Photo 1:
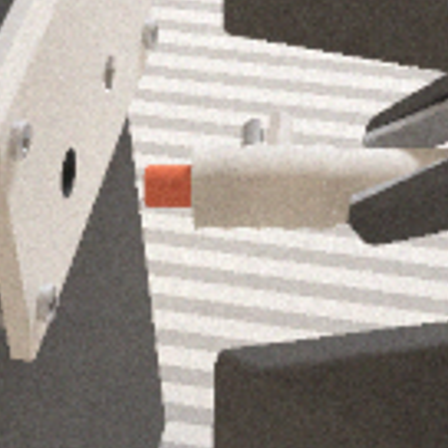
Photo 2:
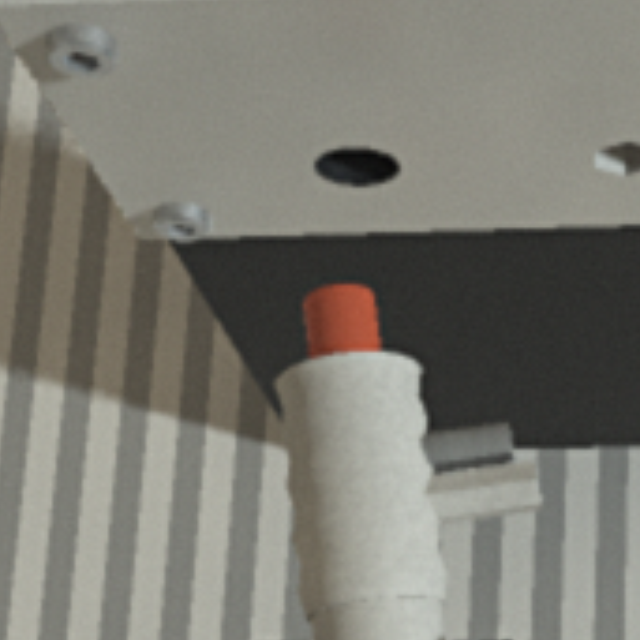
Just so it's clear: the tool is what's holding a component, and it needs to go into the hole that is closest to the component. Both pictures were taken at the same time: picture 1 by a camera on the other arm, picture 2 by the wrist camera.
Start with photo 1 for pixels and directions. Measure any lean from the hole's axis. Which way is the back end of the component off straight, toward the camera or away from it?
Away from the camera, by 5°.

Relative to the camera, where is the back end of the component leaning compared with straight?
Away from the camera

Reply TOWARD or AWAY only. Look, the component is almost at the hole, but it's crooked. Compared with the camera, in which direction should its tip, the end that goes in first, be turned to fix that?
AWAY

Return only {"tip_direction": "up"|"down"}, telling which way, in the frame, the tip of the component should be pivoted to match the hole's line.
{"tip_direction": "up"}

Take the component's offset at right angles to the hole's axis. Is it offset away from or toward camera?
Toward

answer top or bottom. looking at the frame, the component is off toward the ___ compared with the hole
bottom

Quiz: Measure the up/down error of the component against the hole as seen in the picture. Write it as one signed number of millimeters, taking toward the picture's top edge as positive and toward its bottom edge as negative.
-1 mm
